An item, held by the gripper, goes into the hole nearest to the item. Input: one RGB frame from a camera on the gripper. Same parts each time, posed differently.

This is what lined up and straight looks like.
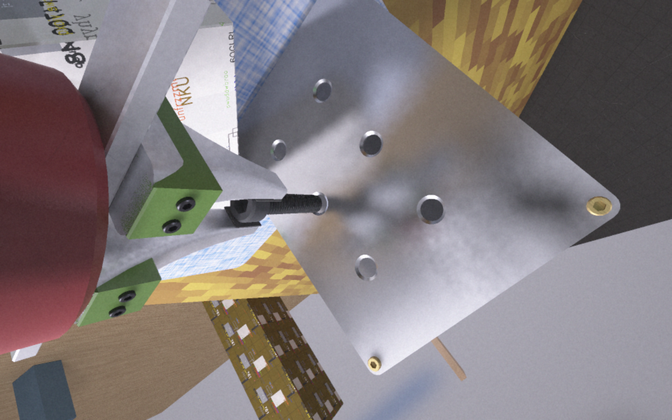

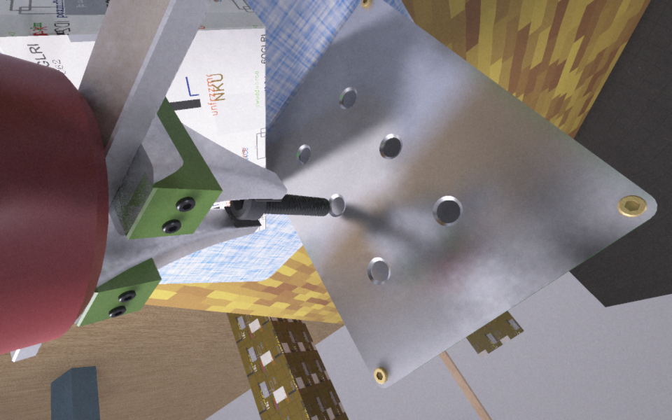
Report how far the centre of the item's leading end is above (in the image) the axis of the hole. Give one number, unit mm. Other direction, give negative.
-2.2
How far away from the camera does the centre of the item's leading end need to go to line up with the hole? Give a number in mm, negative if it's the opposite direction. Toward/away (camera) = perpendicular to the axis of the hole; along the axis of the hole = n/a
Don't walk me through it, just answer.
-0.3
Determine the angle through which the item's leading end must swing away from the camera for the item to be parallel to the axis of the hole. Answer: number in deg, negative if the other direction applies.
1.3
